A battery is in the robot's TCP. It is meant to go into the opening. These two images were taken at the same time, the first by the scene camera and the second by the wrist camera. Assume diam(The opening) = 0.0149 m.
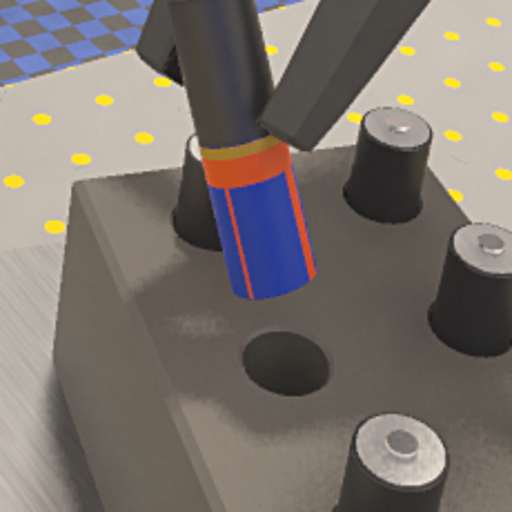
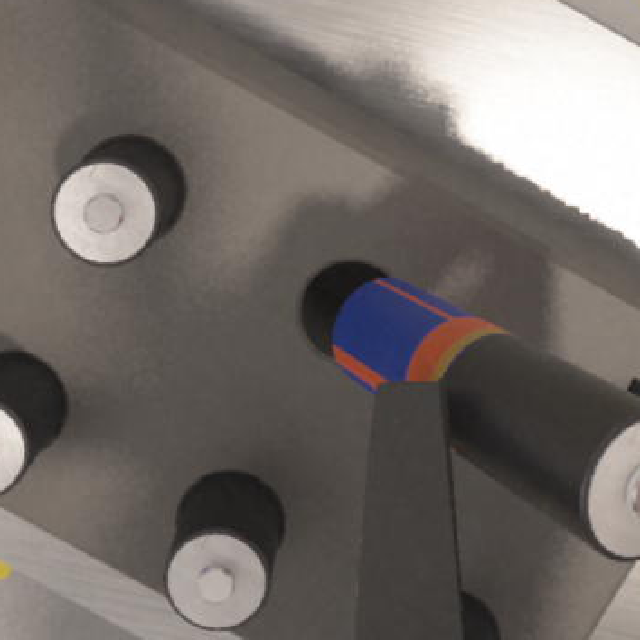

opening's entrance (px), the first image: x=286, y=359
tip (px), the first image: x=274, y=281
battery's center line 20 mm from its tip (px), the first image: x=247, y=163
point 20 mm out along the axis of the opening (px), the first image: x=304, y=262
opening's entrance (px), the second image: x=351, y=312
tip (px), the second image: x=380, y=331
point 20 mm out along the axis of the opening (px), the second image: x=350, y=357
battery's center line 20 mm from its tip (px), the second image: x=464, y=381
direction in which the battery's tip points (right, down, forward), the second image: [-0.45, -0.10, 0.89]
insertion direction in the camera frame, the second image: [0.02, -0.09, 1.00]
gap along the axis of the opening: 15 mm
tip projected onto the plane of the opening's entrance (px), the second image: x=378, y=299
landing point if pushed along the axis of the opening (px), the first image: x=261, y=353
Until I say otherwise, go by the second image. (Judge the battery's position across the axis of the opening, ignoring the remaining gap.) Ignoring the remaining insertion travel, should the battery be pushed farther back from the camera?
Yes.
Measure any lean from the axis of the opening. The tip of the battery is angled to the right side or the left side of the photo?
It is angled to the left side.
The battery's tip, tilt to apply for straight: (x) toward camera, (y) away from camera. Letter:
y
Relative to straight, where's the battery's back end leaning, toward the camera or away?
It's leaning away from the camera.
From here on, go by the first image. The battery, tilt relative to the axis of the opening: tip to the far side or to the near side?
near side
